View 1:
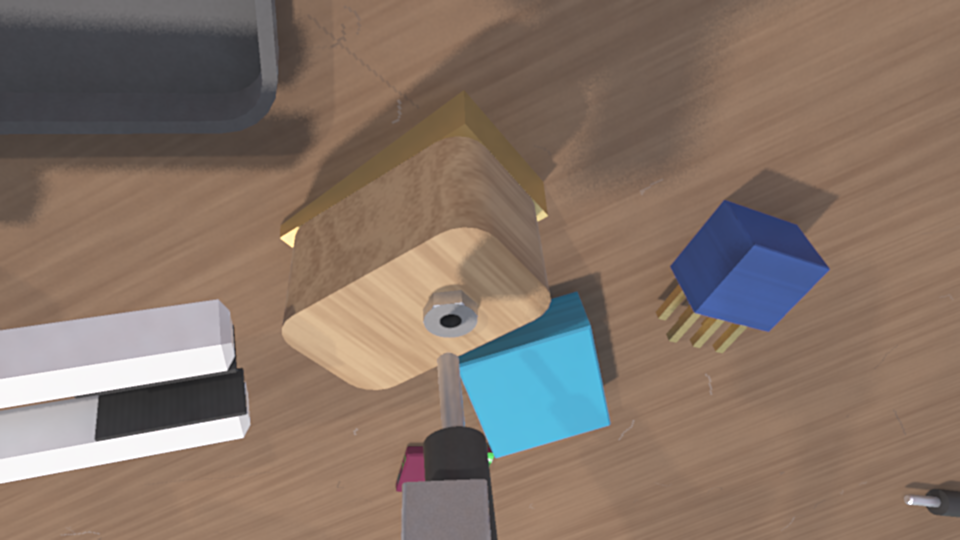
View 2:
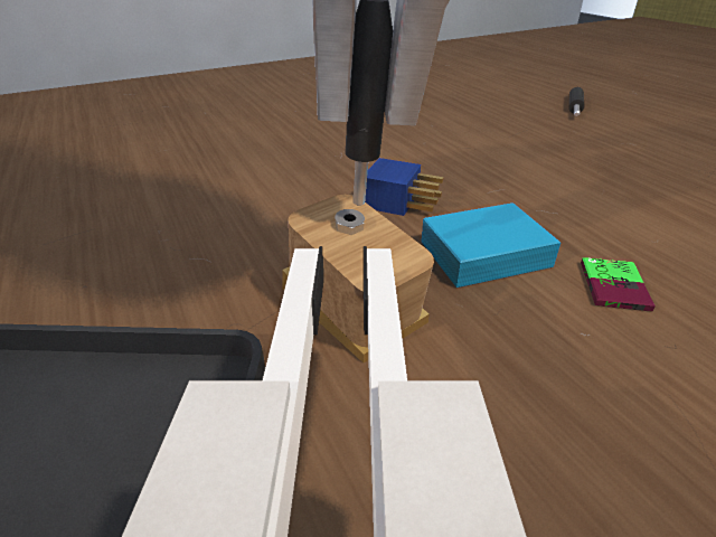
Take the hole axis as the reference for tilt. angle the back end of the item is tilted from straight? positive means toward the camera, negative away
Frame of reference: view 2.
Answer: -1.5°
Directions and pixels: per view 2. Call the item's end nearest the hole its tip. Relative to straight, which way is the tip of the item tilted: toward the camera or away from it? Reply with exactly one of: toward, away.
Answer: toward
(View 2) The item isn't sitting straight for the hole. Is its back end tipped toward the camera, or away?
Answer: Away
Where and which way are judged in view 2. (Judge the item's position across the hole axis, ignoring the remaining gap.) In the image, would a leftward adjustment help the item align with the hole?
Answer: Yes
